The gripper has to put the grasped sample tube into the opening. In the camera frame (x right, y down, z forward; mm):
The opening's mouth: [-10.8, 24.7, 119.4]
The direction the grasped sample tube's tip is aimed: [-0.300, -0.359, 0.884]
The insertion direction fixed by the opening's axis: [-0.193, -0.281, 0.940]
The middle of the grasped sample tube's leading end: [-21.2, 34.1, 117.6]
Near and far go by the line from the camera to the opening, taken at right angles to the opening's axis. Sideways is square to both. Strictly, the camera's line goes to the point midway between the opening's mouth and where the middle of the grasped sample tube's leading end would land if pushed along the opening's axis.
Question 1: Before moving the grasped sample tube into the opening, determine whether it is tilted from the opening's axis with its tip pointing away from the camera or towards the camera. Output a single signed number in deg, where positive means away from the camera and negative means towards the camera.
-6
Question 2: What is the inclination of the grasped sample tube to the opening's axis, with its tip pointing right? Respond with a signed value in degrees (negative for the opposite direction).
-6
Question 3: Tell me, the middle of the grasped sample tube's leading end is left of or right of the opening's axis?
left
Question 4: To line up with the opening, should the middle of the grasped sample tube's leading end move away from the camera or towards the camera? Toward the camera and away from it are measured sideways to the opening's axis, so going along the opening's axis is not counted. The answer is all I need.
towards
